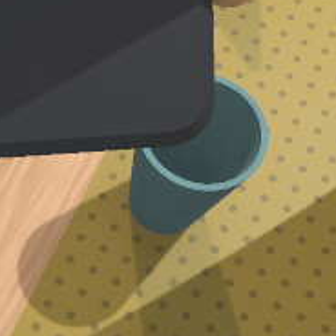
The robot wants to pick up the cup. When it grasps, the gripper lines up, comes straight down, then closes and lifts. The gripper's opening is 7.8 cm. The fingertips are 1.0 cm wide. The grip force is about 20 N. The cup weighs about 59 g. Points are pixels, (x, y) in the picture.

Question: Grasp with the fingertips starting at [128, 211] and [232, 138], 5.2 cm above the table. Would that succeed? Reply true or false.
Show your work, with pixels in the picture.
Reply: Way in: clear.
The fingers overlap it by 5.1 cm from their tips.
Width at the pads: 6.1 cm
Once gripped, the pads press on it head-on.
Weight: about 59 g
Center of mass: [180, 170], 0.3 cm horizontally from the middle of where it's gripped
The pads can hold that.
Answer: true
